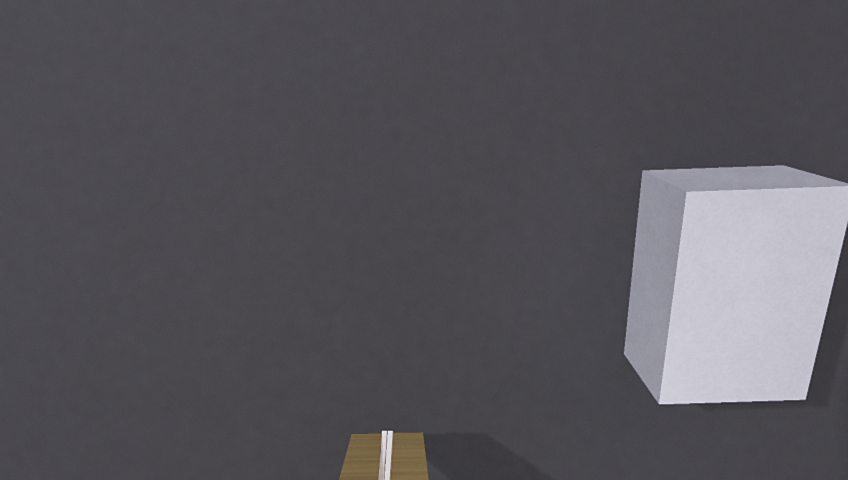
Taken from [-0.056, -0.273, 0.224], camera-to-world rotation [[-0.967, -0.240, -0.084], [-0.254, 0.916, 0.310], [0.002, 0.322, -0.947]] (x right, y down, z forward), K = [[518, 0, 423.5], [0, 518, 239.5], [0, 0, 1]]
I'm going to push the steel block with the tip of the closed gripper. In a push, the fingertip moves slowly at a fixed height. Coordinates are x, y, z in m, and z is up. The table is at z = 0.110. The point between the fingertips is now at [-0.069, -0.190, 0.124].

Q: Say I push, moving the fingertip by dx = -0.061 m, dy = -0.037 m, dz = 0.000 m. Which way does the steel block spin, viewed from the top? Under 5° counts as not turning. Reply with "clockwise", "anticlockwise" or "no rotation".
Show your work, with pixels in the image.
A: The push goes from [388, 440] to [692, 365].
In the image, it goes mostly right.
The center of mass is at [722, 282]. Projected to the push's height, it's at [731, 289].
The push's line passes below the center of mass.
Pushing right, below the center of mass, turns it counterclockwise.
Answer: anticlockwise
